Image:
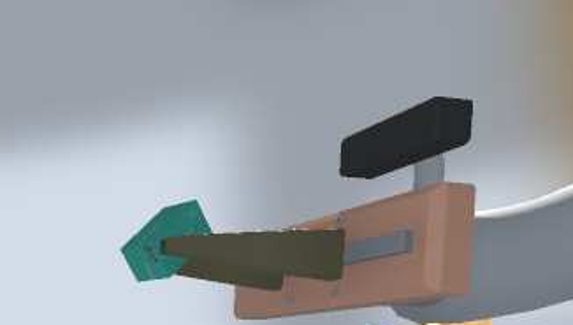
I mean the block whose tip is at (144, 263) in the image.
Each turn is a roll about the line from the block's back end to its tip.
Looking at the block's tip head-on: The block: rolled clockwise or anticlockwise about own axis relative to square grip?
clockwise
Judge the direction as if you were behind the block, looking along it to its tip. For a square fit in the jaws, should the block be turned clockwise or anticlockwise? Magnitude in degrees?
clockwise, 12 degrees
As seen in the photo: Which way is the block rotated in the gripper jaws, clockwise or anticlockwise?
clockwise
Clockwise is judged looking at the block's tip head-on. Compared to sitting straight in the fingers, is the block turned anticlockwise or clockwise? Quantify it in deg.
clockwise, 12 degrees
